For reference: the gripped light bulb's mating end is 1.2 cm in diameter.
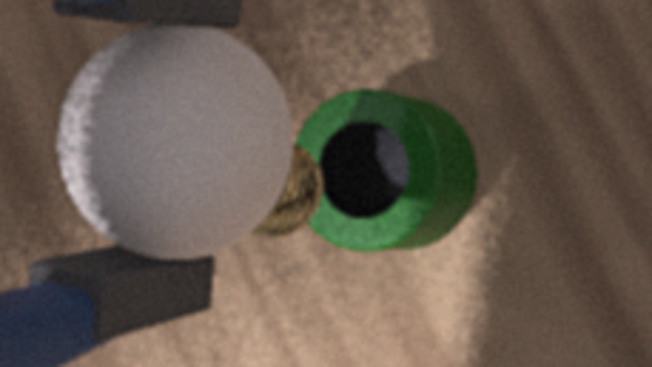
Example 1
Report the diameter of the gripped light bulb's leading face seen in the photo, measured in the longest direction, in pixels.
96
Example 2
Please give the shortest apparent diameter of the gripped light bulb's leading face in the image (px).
85
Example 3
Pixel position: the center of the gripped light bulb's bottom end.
[279, 190]
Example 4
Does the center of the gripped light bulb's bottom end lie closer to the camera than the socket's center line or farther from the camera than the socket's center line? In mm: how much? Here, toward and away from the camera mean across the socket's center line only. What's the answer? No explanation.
3 mm farther
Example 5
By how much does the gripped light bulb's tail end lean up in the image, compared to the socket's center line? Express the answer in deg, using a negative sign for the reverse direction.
+10
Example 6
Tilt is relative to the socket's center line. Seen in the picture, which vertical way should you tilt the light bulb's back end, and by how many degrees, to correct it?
Down, 10°
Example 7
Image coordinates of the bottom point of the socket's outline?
[359, 219]
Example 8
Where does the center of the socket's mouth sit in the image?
[362, 169]
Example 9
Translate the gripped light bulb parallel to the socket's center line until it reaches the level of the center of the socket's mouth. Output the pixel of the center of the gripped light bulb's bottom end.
[341, 193]
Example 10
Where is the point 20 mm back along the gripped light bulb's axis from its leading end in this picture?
[204, 154]
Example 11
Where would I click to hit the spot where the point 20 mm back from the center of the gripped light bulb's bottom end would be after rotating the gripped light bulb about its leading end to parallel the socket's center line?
[196, 185]
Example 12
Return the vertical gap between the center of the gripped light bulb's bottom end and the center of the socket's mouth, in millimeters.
18
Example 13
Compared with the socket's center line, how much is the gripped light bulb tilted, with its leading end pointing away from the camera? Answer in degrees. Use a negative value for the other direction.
+1
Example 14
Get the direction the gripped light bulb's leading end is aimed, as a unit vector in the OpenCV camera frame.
[0.26, 0.22, 0.94]
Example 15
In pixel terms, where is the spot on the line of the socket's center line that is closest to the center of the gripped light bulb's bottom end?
[302, 164]
